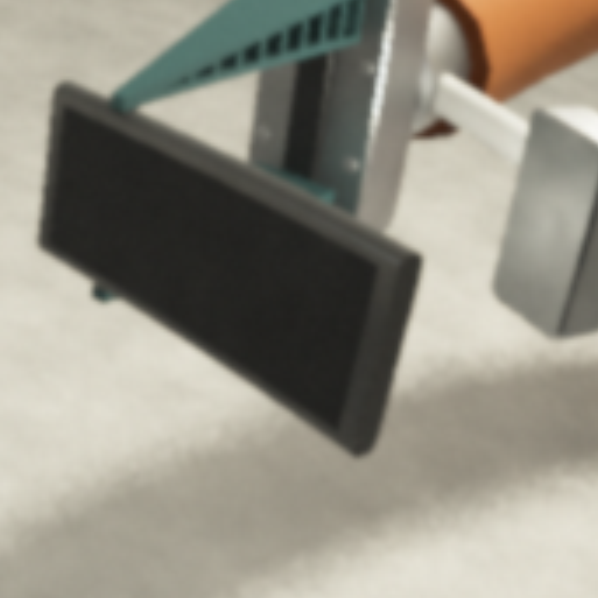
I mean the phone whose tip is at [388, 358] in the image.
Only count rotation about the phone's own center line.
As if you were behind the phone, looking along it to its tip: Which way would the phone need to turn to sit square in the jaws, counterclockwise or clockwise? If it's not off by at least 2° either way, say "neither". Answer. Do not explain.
Clockwise
